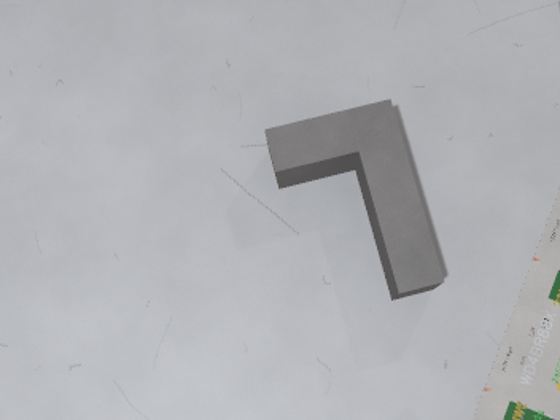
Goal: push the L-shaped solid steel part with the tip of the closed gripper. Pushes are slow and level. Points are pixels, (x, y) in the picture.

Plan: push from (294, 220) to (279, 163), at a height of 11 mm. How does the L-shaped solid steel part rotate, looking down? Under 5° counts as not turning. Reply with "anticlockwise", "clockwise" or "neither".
clockwise
